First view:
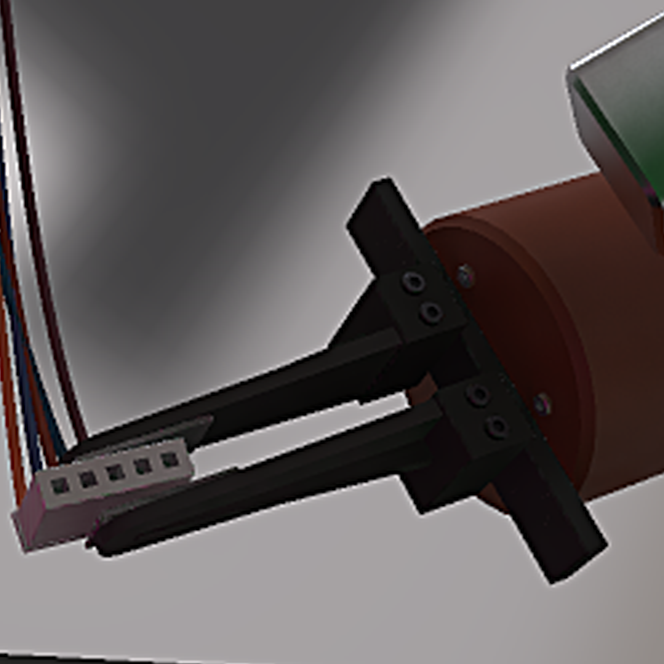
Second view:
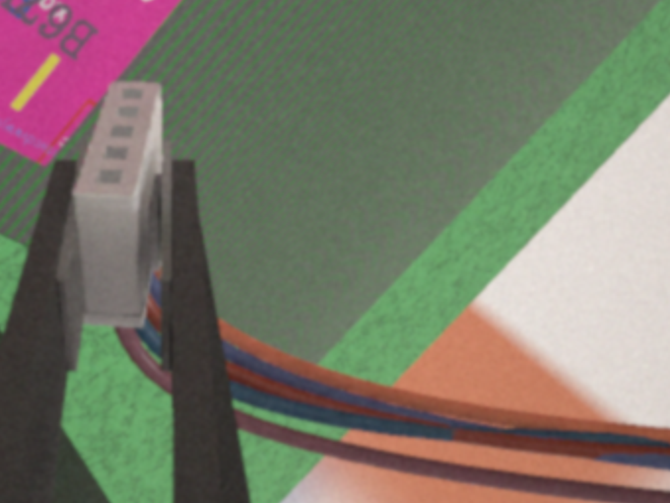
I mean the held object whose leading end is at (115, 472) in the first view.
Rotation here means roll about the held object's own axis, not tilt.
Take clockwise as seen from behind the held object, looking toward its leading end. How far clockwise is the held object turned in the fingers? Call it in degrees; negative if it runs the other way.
-5
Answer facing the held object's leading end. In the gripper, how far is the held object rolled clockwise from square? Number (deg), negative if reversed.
5
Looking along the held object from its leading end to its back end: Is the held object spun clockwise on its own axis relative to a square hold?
Yes
